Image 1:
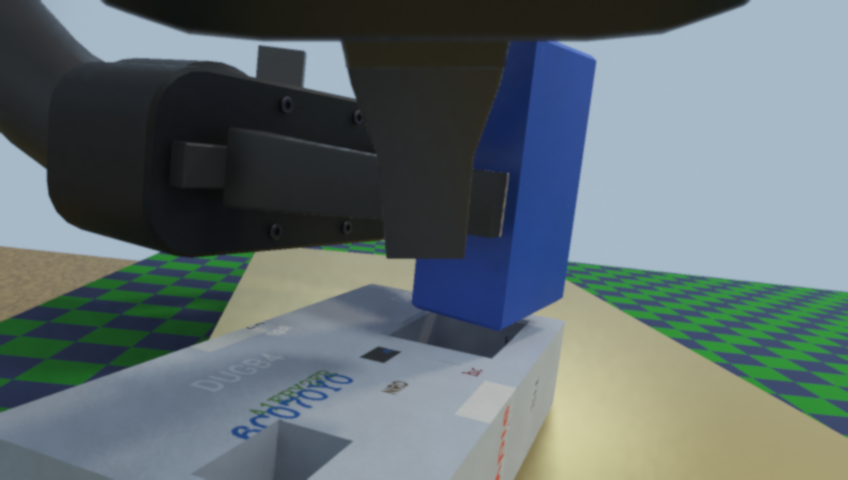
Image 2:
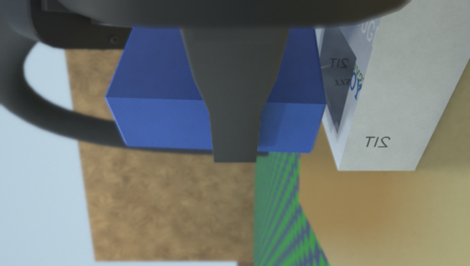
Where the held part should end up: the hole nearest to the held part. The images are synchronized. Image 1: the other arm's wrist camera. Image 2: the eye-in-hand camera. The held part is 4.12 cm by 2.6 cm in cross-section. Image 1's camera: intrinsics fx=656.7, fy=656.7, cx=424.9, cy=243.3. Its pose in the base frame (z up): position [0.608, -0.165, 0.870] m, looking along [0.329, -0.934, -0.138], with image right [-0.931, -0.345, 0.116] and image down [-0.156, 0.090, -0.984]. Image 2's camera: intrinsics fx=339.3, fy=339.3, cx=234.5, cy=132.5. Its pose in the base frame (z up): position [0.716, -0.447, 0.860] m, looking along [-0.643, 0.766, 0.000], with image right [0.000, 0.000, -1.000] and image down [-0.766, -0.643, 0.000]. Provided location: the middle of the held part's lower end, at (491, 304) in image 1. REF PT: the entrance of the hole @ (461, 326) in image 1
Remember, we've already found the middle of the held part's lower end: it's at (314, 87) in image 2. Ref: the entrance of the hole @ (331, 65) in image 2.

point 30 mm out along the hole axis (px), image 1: (475, 218)
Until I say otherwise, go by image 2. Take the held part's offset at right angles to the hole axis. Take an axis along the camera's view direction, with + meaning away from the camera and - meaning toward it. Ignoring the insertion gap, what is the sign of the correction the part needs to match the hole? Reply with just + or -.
+
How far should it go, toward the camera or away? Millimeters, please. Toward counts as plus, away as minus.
-1.7 mm
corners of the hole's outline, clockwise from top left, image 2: (325, 8), (355, 59), (337, 130), (315, 69)
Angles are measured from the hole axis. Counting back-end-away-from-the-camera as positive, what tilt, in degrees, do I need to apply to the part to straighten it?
-3 degrees
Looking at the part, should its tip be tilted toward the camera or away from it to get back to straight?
away
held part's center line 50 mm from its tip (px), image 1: (513, 121)
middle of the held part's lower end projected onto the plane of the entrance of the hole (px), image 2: (331, 87)
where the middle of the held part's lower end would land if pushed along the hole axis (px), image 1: (488, 326)
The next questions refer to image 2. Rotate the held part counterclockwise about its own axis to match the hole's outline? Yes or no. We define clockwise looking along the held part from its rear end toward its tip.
yes
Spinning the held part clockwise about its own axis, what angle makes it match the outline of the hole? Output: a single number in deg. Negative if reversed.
-12
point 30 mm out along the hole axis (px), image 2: (250, 65)
